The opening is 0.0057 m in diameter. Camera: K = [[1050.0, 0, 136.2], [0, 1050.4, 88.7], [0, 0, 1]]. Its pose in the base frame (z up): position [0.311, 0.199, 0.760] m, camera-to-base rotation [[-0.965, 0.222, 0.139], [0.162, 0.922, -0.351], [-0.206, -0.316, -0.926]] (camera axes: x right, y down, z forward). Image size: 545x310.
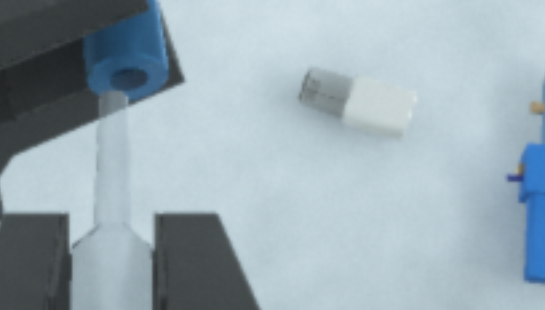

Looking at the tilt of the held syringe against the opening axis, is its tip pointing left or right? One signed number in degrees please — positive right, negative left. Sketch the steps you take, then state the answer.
Tip at [113, 98]
30 mm back along its center line: [111, 298]
If it were straight, that would be at [137, 296]
The difference has a component of 26.3 px left
At about 7.96 px/mm, that's 26.3 / 7.96 = 3.3 mm
Its back end leans asin(3.3 / 30) = 6° that way, so its tip points right
So: 6
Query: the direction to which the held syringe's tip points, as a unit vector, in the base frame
[-0.11, -0.96, -0.25]
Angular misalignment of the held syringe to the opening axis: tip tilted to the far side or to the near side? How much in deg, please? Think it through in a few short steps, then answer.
Tip at [113, 98]
30 mm back along its center line: [111, 298]
If it were straight, that would be at [137, 296]
The difference has a component of 0.1 px to the far side
At about 3.11 px/mm, that's 0.1 / 3.11 = 0.0 mm
Its back end leans asin(0.0 / 30) = 0° that way
So: 0°
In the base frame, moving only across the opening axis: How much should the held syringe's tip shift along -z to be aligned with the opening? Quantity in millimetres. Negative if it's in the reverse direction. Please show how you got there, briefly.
Move right ≈ 2.4 mm, along [-0.98, 0.04, -0.18]
Move to the far side ≈ 0.1 mm, along [0.18, 0.22, -0.96]
z: 2.4 × -0.18 + 0.1 × -0.96 = -0.5 mm
So: 0.5
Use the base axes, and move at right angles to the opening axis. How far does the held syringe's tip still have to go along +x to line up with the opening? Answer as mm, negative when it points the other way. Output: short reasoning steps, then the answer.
Move right ≈ 2.4 mm, along [-0.98, 0.04, -0.18]
Move to the far side ≈ 0.1 mm, along [0.18, 0.22, -0.96]
x: 2.4 × -0.98 + 0.1 × 0.18 = -2.3 mm
So: -2.3
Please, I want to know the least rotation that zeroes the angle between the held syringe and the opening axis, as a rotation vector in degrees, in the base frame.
[-1, -1, 6]
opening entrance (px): [128, 79]
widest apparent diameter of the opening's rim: 40 px
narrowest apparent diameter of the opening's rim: 22 px
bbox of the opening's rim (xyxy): [108, 67, 147, 90]
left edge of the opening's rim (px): [108, 81]
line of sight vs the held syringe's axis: 57°
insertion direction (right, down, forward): [-0.11, -0.83, 0.55]
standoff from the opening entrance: 3.0 mm
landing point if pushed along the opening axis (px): [111, 80]
